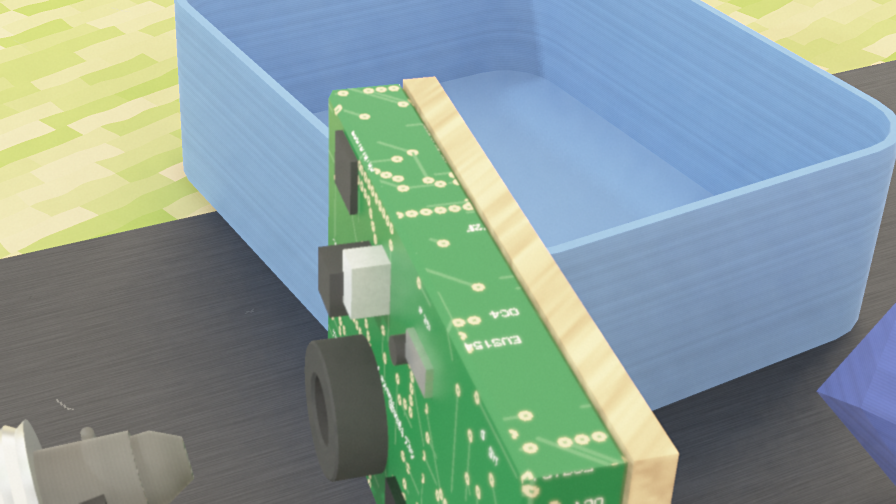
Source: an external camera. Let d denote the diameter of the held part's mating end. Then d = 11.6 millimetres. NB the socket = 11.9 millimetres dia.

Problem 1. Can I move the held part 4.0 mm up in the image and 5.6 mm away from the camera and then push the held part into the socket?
No. Swing the held part's rear end 9 deg up in the image and 7 deg towards the camera, pivoting on its tip. Then make that move, and slide it straight in.
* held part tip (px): (187,457)
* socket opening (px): (319,411)
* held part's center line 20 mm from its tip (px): (60,497)
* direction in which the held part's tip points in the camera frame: [0.94, -0.28, 0.17]
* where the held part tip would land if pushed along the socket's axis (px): (329,435)
